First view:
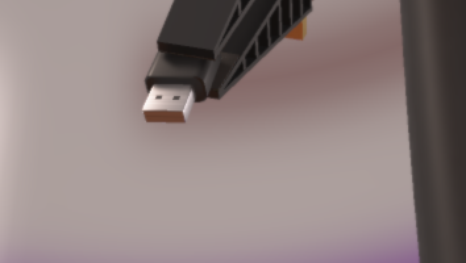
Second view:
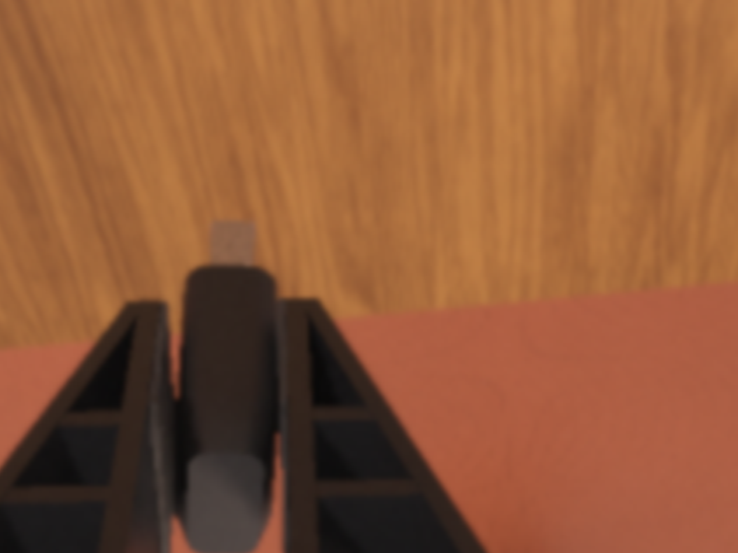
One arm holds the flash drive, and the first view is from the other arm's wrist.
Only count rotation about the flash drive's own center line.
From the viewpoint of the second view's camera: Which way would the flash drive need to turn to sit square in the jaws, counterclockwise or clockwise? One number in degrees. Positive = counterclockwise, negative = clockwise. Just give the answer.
+4

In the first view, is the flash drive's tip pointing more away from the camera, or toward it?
toward
